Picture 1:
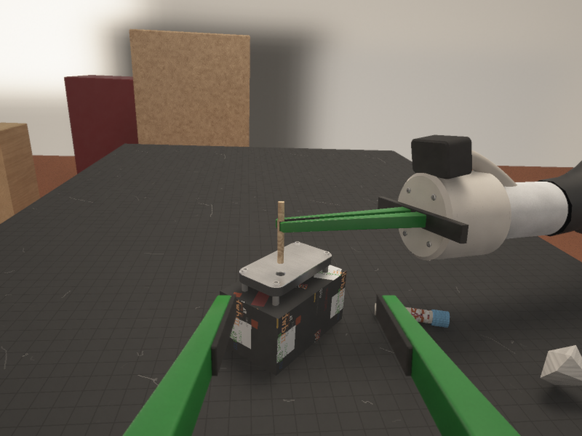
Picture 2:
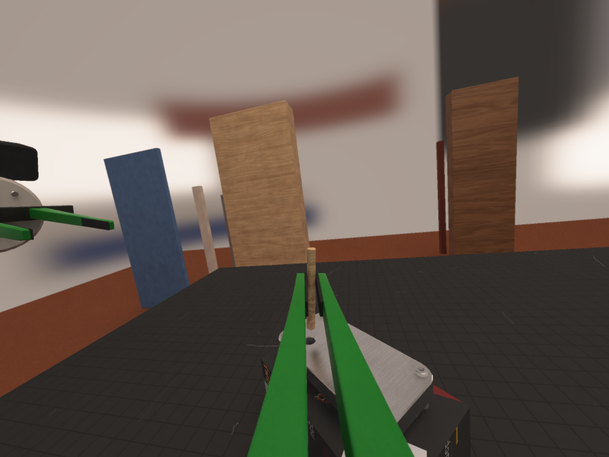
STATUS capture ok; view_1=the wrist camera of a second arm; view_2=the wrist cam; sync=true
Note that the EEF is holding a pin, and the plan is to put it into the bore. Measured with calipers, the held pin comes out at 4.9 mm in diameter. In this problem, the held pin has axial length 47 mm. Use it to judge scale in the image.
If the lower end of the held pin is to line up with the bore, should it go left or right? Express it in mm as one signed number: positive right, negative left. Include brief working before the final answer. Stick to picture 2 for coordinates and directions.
Tip at (310,327), bore at (309,340)
Gap along the axis ≈ 8.2 mm
Pushed straight in, it lands at (312,340)
Its miss has a component of 3.1 px right
Scale that way ≈ 1.7 px/mm
Offset = 3.1 / 1.7 = 1.8 mm
=> -1.8
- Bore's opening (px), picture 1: (280,273)
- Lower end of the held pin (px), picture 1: (280,262)
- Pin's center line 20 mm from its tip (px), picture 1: (280,237)
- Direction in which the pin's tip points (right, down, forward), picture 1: [-0.02, 0.97, 0.23]
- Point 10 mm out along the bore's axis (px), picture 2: (307,324)
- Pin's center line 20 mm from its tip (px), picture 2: (311,295)
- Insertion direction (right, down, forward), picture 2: [0.13, 0.98, 0.16]
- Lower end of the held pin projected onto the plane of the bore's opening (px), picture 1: (280,272)
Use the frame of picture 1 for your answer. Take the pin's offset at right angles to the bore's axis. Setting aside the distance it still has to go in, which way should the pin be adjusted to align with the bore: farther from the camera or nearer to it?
Nearer
